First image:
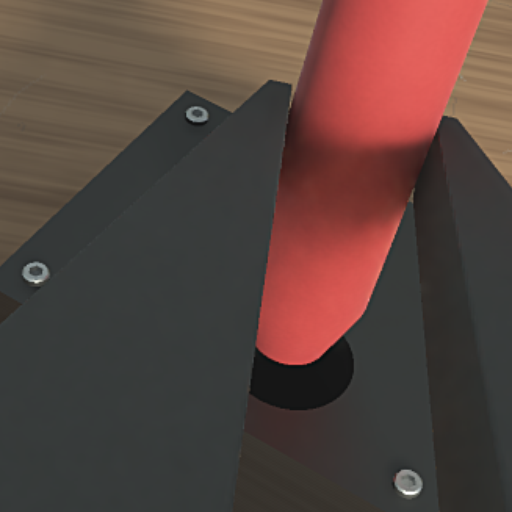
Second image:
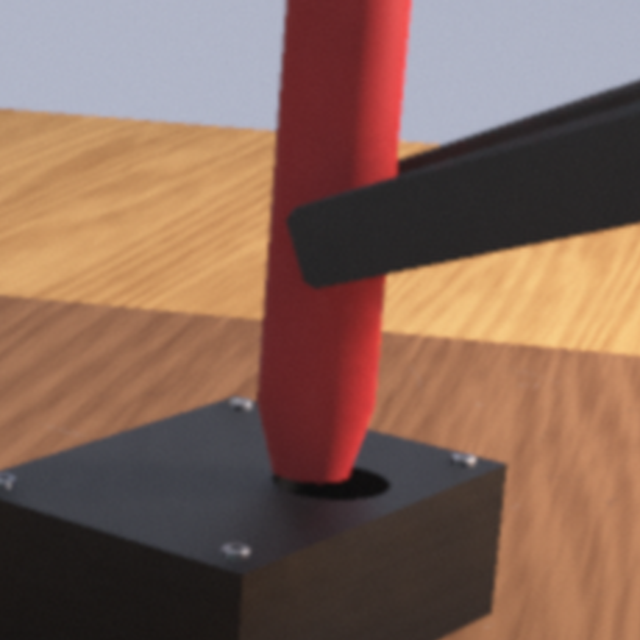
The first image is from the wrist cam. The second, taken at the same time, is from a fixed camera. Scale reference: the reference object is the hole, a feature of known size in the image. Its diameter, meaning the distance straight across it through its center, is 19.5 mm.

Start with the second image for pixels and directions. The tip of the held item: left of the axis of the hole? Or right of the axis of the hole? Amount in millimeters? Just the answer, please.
Left, 4 mm

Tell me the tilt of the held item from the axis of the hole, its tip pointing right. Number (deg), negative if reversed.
-0.7
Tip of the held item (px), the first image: (288,331)
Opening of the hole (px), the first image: (290,356)
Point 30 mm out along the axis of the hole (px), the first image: (328,217)
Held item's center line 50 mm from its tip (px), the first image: (374,85)
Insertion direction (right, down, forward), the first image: [-0.18, 0.77, 0.62]
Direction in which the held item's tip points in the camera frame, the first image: [-0.23, 0.75, 0.62]
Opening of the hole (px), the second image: (330,481)
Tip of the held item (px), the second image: (309,471)
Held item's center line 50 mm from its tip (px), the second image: (335,163)
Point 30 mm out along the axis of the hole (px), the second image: (343,302)
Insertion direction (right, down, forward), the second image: [-0.02, 0.93, 0.36]
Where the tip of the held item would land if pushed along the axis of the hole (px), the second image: (309,480)
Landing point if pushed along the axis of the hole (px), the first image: (287,337)

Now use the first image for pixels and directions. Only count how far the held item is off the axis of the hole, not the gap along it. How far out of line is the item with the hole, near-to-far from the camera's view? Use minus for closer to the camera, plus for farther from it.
+3 mm
